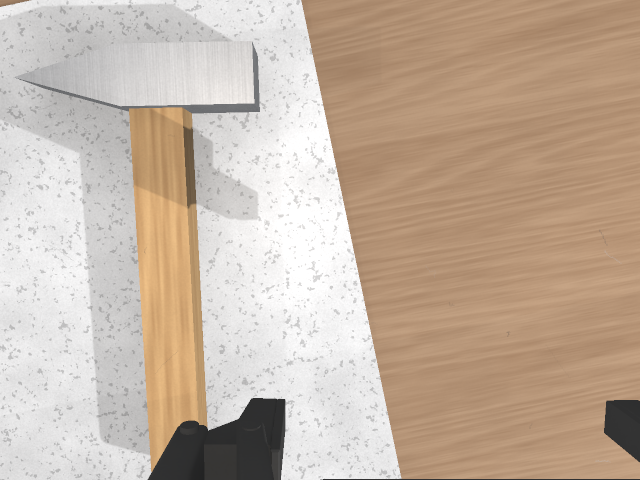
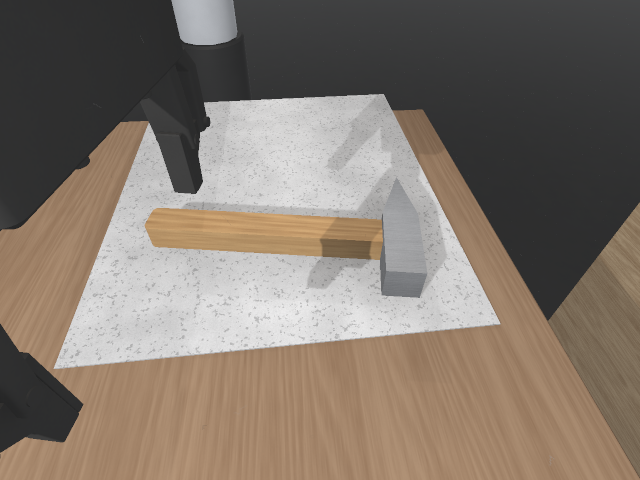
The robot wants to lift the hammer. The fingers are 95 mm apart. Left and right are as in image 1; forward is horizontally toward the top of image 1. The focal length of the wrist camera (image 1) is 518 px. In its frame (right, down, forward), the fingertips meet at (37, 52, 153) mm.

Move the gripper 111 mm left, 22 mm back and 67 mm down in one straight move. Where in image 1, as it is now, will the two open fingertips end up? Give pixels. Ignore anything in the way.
(29, 399) and (255, 400)

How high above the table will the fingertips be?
16 mm

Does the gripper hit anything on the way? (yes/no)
no

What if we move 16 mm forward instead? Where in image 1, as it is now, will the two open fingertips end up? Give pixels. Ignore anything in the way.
(285, 361) and (607, 363)

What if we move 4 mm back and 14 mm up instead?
(283, 451) and (632, 451)

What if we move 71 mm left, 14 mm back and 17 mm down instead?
(70, 435) and (361, 435)

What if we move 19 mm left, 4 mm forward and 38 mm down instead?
(236, 359) and (494, 360)

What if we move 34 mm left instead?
(168, 416) and (490, 417)
